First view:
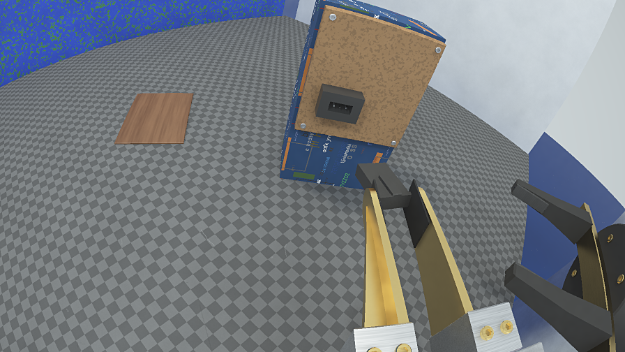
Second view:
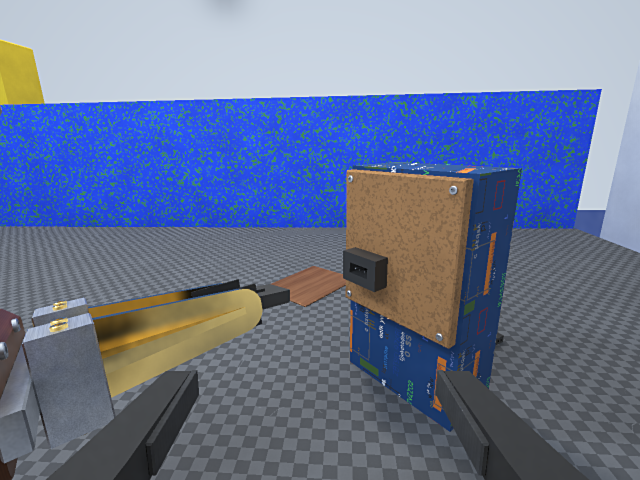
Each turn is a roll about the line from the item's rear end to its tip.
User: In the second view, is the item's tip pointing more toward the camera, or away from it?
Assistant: Away

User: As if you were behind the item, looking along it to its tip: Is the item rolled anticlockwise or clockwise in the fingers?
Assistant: Clockwise

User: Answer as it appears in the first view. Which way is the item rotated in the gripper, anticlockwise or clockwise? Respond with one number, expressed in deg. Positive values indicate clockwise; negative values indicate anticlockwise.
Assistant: 6

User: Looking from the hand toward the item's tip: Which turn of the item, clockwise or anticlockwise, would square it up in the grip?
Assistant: Anticlockwise
